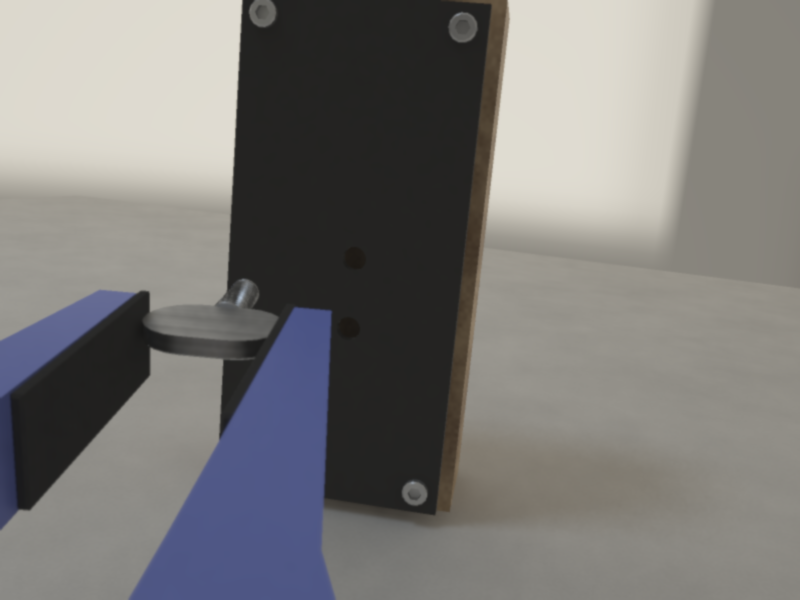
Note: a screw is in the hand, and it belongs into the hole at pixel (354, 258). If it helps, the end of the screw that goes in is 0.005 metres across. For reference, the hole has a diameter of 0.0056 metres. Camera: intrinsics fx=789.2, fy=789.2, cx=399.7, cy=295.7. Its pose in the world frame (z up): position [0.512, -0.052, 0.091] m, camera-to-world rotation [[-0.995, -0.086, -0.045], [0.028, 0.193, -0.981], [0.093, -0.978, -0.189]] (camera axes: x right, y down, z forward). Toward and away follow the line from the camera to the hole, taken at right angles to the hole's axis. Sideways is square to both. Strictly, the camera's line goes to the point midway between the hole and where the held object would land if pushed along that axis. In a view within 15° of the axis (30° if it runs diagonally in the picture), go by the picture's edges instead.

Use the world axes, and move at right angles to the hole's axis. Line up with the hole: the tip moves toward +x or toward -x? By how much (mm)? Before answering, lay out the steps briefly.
Move toward the bottom of the picture ≈ 4.5 mm, along [-0.56, 0.10, -0.82]
Move away from the viewer ≈ -6.8 mm, along [0.81, -0.15, -0.57]
x: 4.5 × -0.56 + -6.8 × 0.81 = -8.0 mm
=> 8.0 mm -x

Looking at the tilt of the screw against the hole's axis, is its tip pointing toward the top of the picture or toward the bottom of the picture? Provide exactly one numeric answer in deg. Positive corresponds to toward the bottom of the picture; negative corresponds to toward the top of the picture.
-9

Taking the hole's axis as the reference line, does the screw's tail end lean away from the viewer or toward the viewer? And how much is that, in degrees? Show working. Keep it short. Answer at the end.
Tip at (245, 292)
20 mm back along its center line: (214, 331)
If it were straight, that would be at (198, 315)
The difference has a component of 5.3 px toward the viewer
At about 6.31 px/mm, that's 5.3 / 6.31 = 0.8 mm
Its tail end leans asin(0.8 / 20) = 2° that way, so its tip points away from the viewer
=> 2 degrees toward

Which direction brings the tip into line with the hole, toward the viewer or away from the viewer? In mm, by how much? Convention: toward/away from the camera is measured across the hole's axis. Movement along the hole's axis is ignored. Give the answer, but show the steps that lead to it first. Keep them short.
Tip at (245, 292), hole at (354, 258)
Gap along the axis ≈ 51.3 mm
Pushed straight in, it lands at (320, 255)
Its miss has a component of 28.1 px away from the viewer
Scale that way ≈ 4.13 px/mm
Offset = 28.1 / 4.13 = 6.8 mm
=> 6.8 mm toward

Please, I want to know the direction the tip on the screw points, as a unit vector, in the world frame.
[-0.06, -0.99, 0.10]

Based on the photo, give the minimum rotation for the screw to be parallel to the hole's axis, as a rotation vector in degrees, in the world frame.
[6, -1, -7]
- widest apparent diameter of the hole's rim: 24 px
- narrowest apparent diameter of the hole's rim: 23 px
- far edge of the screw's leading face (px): (233, 299)
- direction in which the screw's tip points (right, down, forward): [0.04, -0.29, 0.96]
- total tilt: 9 degrees
